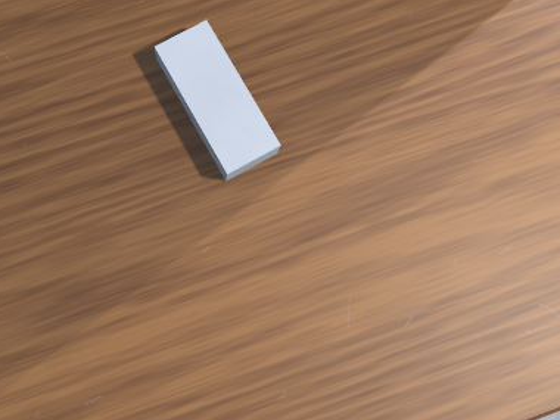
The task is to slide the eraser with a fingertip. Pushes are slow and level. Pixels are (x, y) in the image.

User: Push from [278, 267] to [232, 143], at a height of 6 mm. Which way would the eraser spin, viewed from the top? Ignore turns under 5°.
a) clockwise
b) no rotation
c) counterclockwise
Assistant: b
